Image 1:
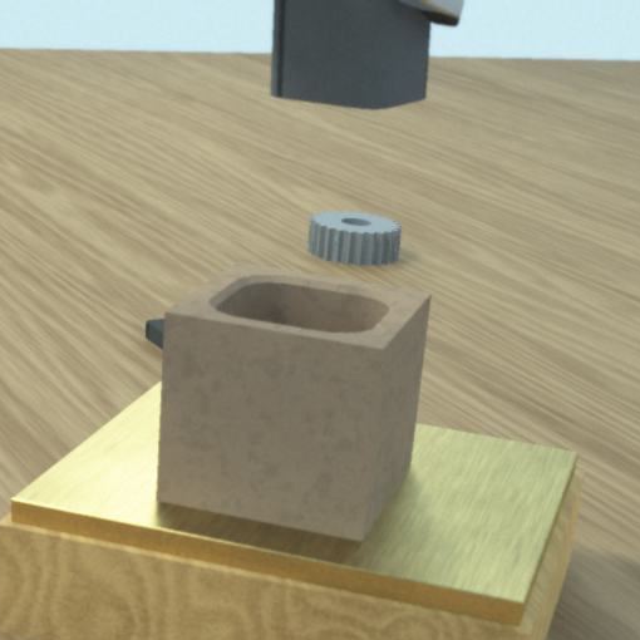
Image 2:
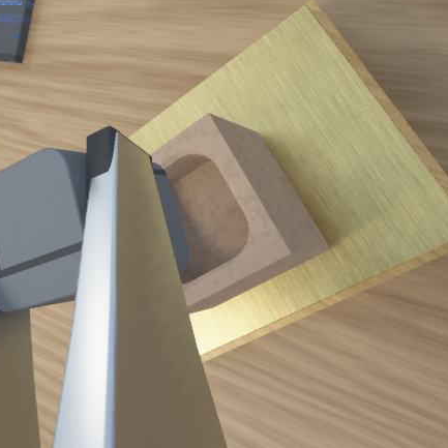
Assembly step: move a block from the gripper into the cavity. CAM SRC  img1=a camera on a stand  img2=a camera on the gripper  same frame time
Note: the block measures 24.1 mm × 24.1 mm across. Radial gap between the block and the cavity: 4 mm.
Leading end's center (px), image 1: [348, 96]
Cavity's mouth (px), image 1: [304, 302]
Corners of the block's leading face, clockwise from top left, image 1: [260, 95], [322, 83], [433, 97], [378, 111]
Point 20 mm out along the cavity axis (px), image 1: [313, 204]
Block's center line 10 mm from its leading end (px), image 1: [351, 41]
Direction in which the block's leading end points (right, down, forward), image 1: [-0.05, 0.92, 0.38]
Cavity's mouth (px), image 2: [182, 219]
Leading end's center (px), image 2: [130, 228]
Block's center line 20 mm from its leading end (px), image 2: [68, 230]
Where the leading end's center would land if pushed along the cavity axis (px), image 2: [213, 228]
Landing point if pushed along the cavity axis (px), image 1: [328, 316]
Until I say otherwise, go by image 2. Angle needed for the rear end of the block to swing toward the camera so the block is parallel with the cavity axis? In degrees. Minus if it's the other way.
2
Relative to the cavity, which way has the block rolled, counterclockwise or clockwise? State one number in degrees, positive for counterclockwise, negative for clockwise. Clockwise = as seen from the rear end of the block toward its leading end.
-12
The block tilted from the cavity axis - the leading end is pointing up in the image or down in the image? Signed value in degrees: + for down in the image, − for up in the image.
-1
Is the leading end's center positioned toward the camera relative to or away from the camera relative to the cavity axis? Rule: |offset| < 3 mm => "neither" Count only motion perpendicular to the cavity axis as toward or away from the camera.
Toward
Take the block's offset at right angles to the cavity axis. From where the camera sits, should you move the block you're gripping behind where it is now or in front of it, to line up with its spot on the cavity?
Behind
